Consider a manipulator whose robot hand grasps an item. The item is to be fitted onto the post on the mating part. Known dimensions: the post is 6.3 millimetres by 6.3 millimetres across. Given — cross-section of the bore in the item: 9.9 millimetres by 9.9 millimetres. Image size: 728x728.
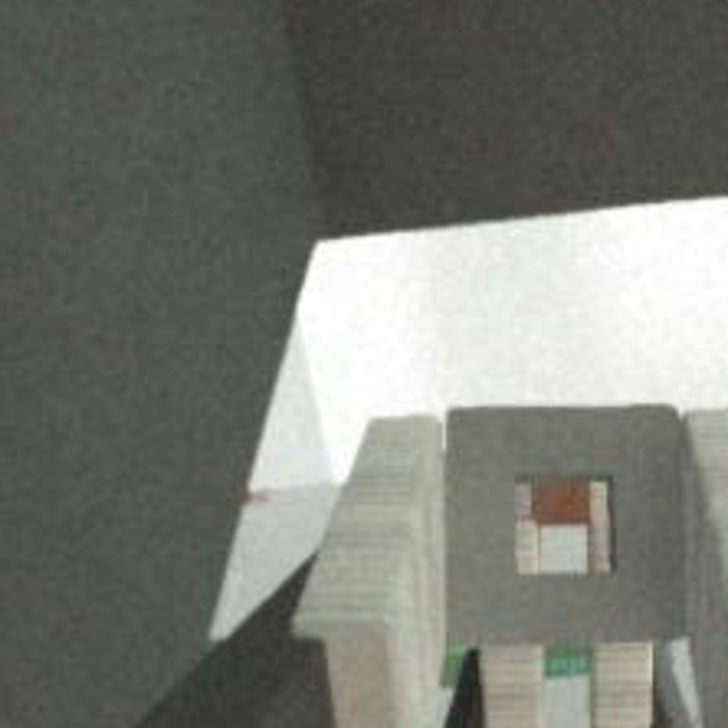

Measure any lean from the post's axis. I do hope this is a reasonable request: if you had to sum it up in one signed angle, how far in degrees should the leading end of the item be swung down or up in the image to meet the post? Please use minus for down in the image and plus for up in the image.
+11.8°
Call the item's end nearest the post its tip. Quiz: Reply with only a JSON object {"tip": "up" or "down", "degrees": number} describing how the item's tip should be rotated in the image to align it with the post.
{"tip": "up", "degrees": 11.8}
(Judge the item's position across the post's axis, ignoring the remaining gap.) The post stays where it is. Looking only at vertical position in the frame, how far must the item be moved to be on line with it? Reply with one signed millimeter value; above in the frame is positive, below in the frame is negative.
+2 mm
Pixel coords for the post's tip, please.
(562, 499)
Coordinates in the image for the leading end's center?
(560, 529)
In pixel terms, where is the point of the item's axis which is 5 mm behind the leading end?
(565, 524)
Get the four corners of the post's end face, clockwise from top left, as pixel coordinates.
(534, 471), (589, 470), (590, 526), (535, 527)
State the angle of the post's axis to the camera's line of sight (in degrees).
3.8
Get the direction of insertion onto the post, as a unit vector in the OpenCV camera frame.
[0.02, 0.00, 1.00]
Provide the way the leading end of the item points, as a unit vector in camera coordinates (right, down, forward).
[-0.07, 0.20, 0.98]
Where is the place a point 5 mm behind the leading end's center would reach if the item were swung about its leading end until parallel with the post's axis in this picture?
(560, 534)
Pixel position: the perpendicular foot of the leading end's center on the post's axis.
(562, 506)
